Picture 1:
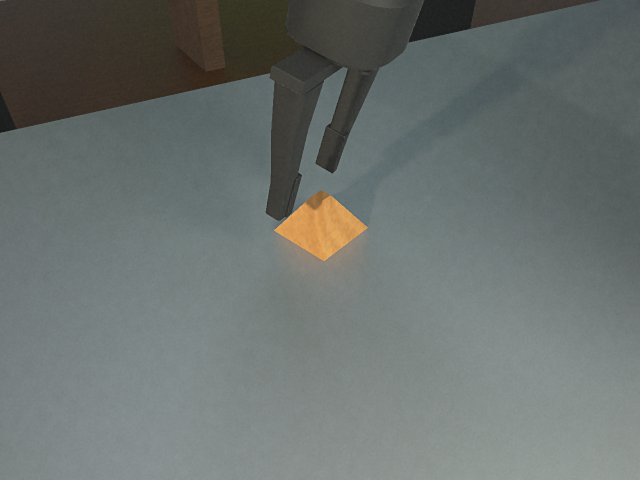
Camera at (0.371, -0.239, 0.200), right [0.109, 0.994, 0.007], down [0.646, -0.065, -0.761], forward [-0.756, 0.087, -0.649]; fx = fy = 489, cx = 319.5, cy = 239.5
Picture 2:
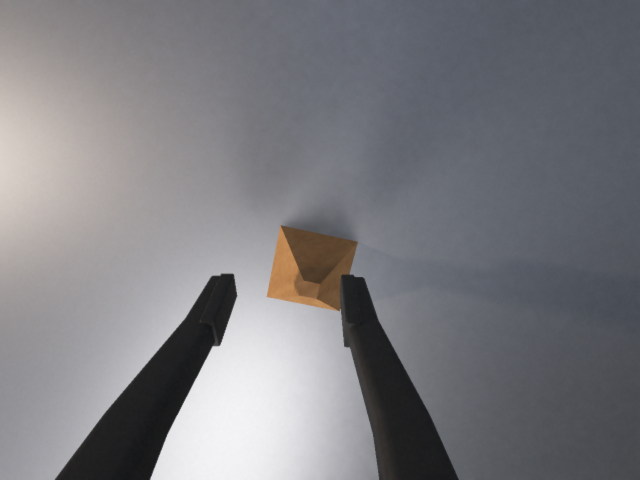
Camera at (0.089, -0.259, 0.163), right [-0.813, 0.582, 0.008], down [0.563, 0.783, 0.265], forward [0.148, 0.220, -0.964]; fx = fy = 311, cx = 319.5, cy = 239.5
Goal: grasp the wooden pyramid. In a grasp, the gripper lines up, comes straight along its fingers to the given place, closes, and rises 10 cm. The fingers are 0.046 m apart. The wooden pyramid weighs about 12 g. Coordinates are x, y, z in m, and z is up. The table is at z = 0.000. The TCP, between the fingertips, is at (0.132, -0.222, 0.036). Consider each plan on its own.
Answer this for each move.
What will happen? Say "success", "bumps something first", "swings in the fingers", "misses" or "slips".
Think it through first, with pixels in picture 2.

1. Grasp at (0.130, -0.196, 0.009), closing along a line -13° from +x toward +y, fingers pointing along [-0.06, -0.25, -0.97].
Open fingertips: (285, 313) and (363, 283)
Their height above the table: 0.009 m
Way in: clear.
The fingers overlap it by 0.009 m from their tips.
They meet a corner or a slope.
That's too steep for friction to hold.
Answer: slips

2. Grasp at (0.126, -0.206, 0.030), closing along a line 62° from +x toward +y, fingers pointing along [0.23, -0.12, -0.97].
Open fingertips: (312, 251) and (324, 340)
Their height above the table: 0.030 m
Way in: clear.
Between the pads: nothing. They close 0.003 m short of it.
Answer: misses
